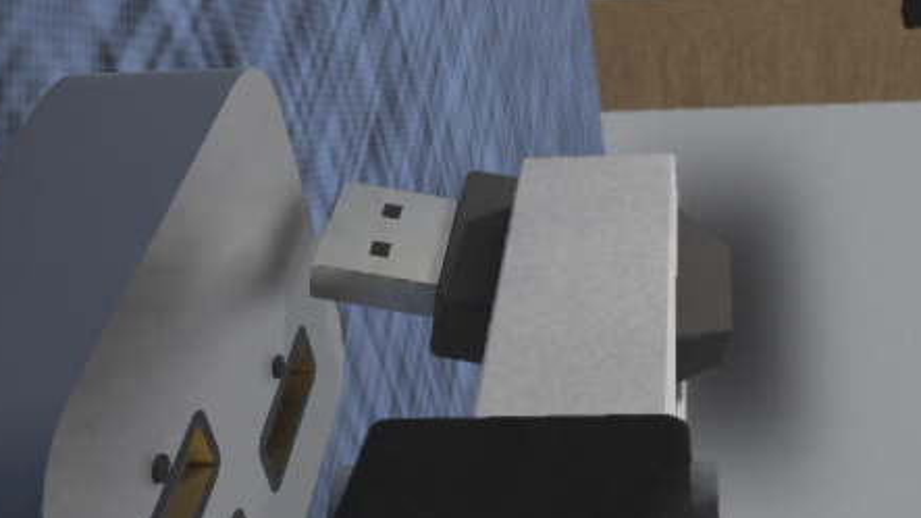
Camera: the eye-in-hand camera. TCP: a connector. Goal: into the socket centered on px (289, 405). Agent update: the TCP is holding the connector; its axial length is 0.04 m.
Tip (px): (326, 236)
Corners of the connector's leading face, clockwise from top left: (342, 178), (340, 211), (308, 298), (310, 264)
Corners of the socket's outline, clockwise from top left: (301, 335), (312, 370), (276, 481), (263, 445)
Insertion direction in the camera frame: [-1.00, 0.04, 0.06]
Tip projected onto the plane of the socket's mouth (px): (308, 237)
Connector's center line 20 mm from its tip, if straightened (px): (530, 231)

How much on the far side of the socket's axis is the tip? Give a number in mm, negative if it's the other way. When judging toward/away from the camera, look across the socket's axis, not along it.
+3

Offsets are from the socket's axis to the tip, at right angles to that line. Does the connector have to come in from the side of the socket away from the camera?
Yes

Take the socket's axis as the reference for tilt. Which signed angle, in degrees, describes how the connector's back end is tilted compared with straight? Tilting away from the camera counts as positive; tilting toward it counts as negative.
+10°

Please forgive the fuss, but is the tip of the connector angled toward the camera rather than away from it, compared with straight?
Yes

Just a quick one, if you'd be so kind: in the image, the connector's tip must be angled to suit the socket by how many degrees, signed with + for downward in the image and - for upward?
+11°

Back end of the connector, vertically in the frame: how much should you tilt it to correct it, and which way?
11°, up

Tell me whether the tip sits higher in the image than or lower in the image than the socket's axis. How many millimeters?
15 mm higher

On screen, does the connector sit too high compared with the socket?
Yes
